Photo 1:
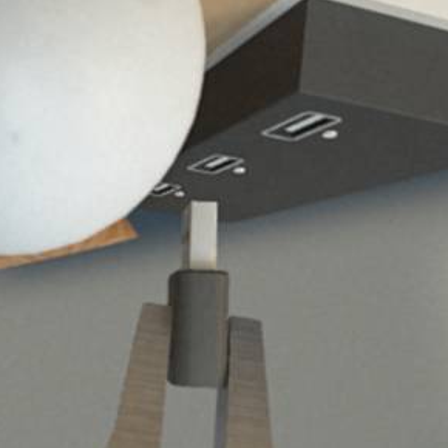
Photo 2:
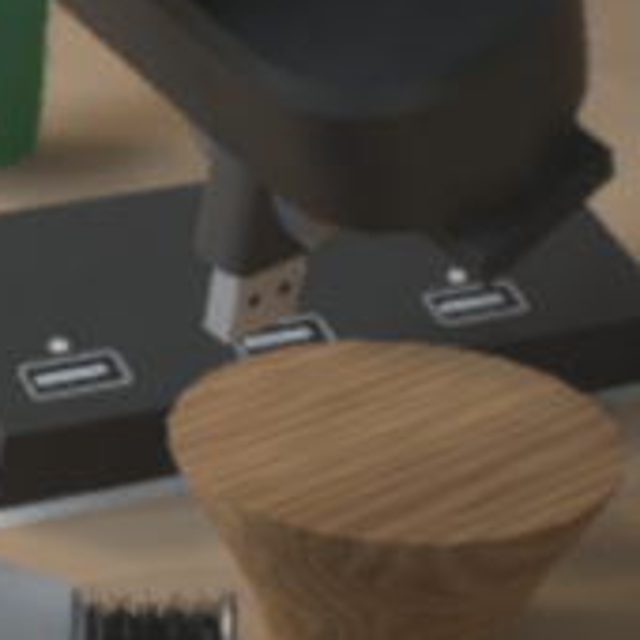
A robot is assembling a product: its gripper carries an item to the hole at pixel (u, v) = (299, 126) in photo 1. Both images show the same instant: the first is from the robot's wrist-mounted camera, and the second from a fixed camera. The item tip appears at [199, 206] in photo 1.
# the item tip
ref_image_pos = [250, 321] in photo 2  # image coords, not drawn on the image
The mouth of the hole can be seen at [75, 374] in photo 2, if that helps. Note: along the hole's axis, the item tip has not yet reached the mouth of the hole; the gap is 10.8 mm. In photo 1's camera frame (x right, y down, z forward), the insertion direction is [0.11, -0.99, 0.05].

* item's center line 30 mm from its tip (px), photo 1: [193, 374]
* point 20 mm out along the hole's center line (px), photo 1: [287, 254]
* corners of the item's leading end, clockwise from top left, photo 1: [191, 200], [217, 201], [206, 211], [182, 211]
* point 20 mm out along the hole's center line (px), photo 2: [97, 255]
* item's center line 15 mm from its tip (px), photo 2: [267, 224]
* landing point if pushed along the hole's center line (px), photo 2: [234, 383]
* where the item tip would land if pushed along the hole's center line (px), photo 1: [205, 147]

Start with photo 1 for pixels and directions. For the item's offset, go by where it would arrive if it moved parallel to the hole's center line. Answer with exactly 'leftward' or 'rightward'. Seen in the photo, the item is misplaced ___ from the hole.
leftward

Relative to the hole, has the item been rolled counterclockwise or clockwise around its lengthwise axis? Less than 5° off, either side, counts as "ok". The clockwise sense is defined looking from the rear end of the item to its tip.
counterclockwise

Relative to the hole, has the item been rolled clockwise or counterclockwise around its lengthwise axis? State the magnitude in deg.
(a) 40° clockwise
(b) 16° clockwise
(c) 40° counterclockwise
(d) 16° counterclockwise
d

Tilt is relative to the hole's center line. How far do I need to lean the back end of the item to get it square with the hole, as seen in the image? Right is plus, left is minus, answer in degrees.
-4°

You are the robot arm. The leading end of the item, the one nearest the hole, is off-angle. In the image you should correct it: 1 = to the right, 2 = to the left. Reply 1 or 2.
1

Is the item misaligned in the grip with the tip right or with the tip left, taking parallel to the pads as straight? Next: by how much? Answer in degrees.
left, 7°

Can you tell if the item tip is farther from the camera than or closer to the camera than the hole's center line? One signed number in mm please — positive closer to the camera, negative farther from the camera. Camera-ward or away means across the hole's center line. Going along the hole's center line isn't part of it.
-15

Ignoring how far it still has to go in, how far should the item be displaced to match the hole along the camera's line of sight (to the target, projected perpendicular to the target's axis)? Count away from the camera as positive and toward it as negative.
-15 mm

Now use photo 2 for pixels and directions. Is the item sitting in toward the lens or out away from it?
out

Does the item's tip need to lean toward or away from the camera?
It needs to lean away from the camera.

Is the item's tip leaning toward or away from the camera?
It's leaning toward the camera.

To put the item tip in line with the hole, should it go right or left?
left
